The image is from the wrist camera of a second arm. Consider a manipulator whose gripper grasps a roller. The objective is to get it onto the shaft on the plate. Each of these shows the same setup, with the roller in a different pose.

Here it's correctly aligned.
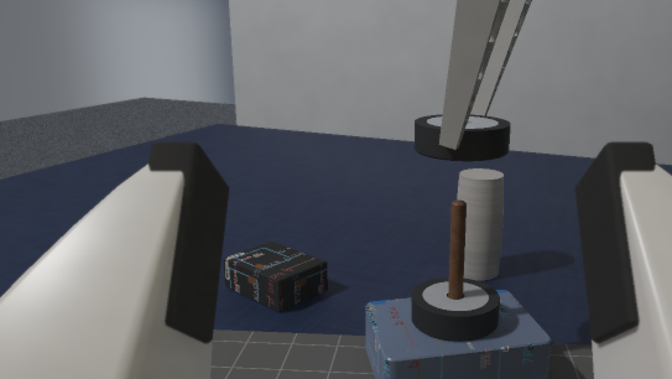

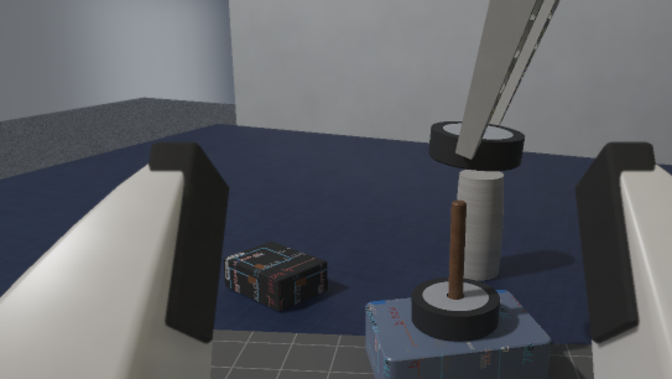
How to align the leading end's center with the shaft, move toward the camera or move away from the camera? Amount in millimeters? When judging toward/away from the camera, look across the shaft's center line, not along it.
4.1 mm toward
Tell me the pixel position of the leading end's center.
[474, 158]
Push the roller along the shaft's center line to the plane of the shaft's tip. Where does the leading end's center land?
[472, 199]
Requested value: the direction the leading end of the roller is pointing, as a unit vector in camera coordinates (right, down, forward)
[-0.08, 0.95, 0.30]

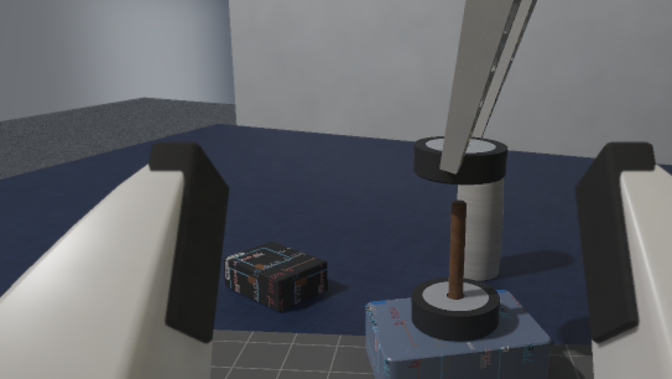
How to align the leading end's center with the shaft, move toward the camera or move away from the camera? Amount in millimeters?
2.8 mm toward
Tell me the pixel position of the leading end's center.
[459, 172]
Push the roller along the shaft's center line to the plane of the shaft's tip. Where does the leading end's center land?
[458, 199]
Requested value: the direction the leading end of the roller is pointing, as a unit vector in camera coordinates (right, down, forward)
[-0.02, 0.96, 0.28]

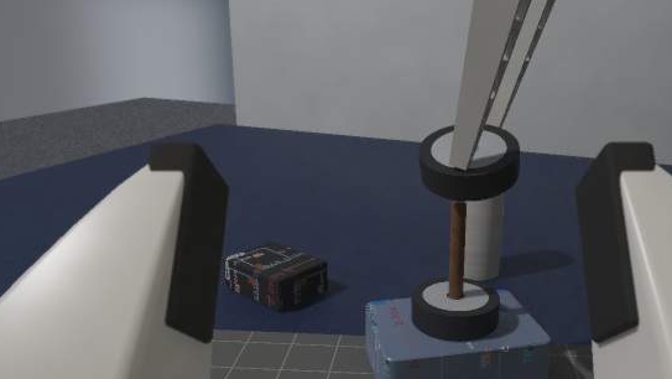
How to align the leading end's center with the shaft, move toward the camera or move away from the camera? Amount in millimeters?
10.8 mm away
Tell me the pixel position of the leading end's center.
[469, 173]
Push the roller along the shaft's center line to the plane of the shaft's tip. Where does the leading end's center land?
[468, 210]
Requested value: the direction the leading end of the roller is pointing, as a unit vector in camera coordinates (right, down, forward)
[0.10, 0.82, 0.57]

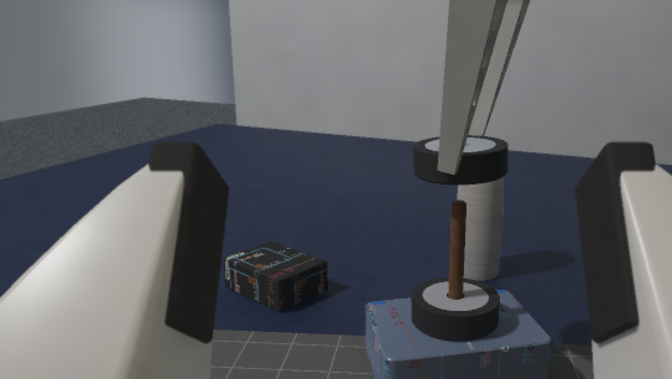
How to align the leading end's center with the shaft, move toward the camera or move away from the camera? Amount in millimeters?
0.0 mm
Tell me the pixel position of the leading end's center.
[460, 172]
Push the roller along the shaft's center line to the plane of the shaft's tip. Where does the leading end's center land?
[459, 201]
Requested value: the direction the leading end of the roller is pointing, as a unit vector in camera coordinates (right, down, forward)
[0.04, 0.96, 0.28]

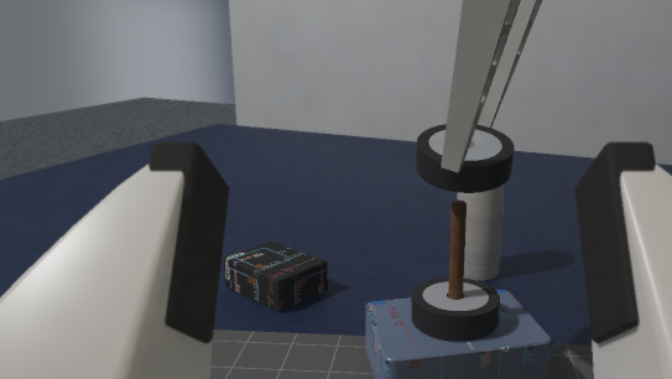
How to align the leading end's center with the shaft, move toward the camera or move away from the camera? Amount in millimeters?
3.5 mm away
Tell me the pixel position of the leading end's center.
[463, 169]
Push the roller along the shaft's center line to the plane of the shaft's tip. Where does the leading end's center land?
[461, 204]
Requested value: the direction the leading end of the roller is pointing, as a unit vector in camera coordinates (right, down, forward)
[-0.02, 0.86, 0.51]

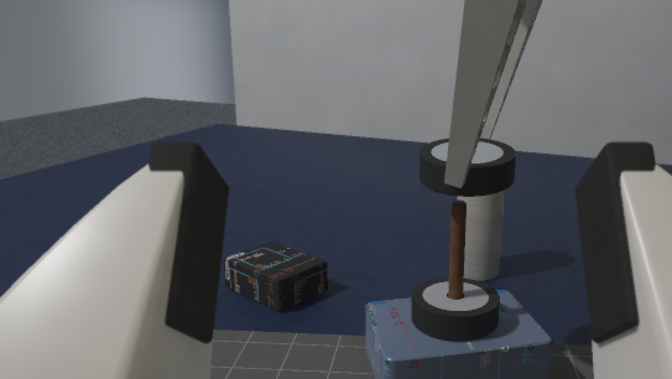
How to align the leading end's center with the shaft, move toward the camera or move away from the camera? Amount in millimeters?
3.2 mm away
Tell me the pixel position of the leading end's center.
[466, 179]
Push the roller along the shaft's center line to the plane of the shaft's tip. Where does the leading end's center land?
[465, 204]
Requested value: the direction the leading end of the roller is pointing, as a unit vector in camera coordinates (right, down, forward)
[0.02, 0.93, 0.37]
